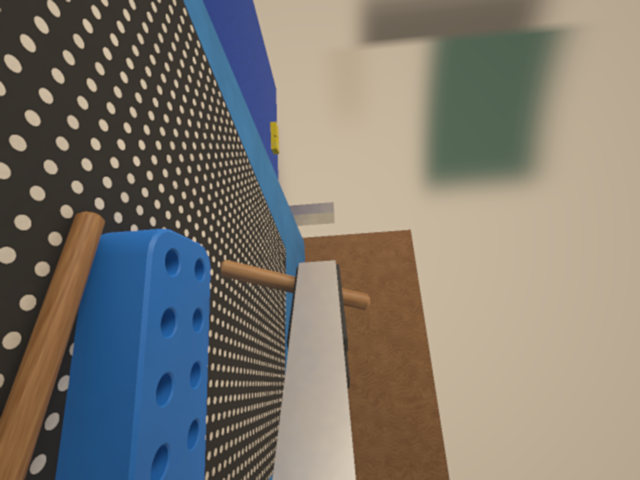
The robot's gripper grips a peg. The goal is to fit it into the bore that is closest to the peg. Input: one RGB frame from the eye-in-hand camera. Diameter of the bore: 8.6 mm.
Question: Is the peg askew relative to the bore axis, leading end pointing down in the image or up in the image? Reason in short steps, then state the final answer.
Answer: Leading end at [220, 267]
50 mm back along its center line: [339, 296]
If it were straight, that would be at [345, 258]
The difference has a component of 38.2 px down in the image
At about 2.47 px/mm, that's 38.2 / 2.47 = 15.5 mm
Its back end leans asin(15.5 / 50) = 18° that way, so its leading end points up in the image
=> up
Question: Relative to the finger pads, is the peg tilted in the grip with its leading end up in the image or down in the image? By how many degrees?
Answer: up, 20°
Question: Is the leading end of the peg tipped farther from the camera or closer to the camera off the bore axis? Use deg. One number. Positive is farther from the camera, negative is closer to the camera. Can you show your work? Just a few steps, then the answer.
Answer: If it were straight, the peg would be seen about 68° from end-on
It's seen about 78° from end-on
Its back end leans 78 - 68 = 10° farther from the camera, so its leading end points closer to the camera
=> -10
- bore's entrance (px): [200, 270]
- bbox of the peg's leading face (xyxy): [218, 261, 222, 273]
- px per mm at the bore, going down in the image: 2.5
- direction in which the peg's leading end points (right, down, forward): [-0.96, -0.25, -0.10]
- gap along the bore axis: 8.0 mm
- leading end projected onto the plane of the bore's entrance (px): [201, 268]
